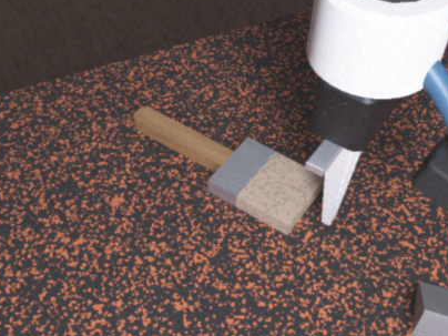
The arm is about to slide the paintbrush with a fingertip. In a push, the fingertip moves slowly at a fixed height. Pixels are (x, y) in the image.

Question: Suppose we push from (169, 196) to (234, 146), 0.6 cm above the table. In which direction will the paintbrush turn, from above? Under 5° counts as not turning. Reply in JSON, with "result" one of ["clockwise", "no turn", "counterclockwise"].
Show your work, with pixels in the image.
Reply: In the image, it goes mostly right.
The center of mass is at (235, 167).
The push's line passes above the center of mass.
Pushing right, above the center of mass, turns it clockwise.
Answer: {"result": "clockwise"}
